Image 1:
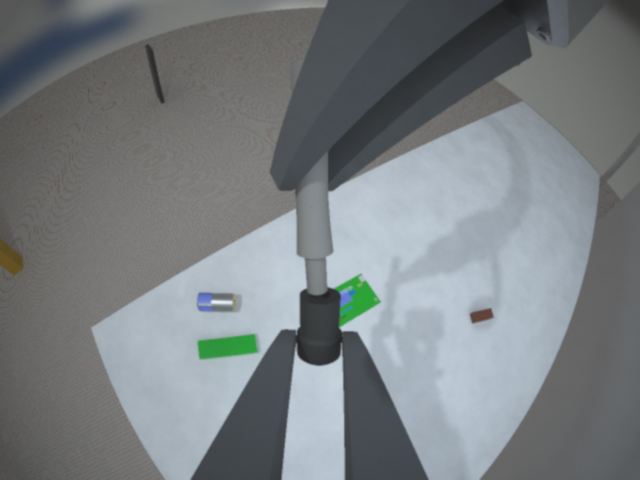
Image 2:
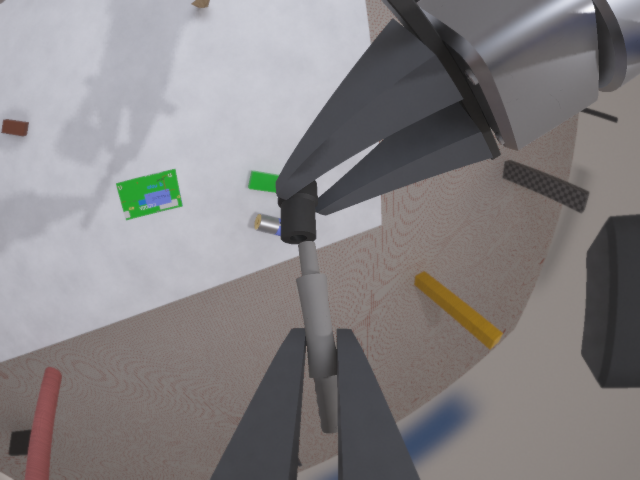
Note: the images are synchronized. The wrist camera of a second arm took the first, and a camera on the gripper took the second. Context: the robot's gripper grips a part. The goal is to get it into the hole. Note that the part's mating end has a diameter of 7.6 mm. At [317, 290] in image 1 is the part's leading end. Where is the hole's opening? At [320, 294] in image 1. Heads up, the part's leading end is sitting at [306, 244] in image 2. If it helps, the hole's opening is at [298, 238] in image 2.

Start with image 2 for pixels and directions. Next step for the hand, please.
Swing the part's tail end 5 degrees to the left, pivoting on its tip. Shift the part 3.5 mm to the left and 2.3 mm further from the camera. Then slide it straight in.
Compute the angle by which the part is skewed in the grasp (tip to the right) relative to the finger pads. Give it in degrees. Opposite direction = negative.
-9
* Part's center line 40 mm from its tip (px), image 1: [311, 180]
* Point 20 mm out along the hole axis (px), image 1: [321, 245]
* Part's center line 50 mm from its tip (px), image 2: [323, 361]
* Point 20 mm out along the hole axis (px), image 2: [299, 282]
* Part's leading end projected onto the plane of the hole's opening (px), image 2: [306, 236]
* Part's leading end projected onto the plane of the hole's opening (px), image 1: [317, 299]
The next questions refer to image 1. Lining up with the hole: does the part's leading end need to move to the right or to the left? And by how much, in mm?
Right, 1.1 mm
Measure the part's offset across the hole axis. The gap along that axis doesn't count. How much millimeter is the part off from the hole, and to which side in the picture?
1.1 mm to the left
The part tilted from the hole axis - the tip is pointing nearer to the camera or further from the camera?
Further
